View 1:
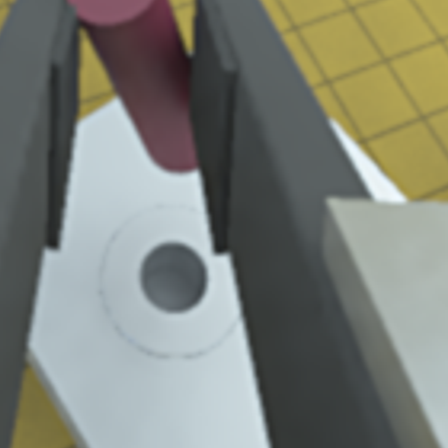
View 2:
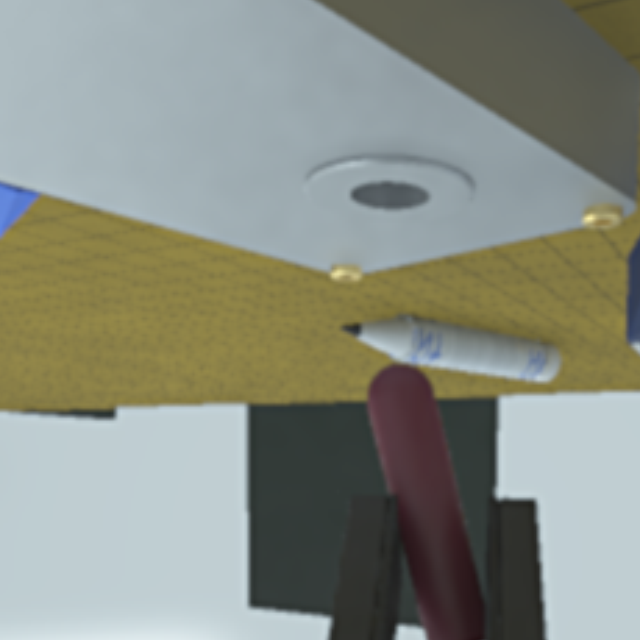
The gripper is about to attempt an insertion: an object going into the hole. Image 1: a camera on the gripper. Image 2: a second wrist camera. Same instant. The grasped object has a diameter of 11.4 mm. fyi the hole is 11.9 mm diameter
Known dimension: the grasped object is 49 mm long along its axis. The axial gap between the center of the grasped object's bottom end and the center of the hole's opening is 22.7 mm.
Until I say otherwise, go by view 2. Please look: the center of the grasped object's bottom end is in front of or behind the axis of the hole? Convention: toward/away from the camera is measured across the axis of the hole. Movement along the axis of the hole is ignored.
behind
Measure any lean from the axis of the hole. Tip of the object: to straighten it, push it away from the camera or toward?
Toward
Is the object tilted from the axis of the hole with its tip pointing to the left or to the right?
left
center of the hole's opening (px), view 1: (174, 276)
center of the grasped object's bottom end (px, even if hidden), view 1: (186, 151)
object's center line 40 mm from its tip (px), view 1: (129, 20)
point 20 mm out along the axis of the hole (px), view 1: (182, 234)
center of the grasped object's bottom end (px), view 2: (392, 364)
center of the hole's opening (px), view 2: (390, 196)
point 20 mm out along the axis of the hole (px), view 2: (388, 335)
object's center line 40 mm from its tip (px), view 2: (449, 596)
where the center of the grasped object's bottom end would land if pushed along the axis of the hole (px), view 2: (394, 222)
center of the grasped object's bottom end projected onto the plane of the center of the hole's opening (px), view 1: (176, 206)
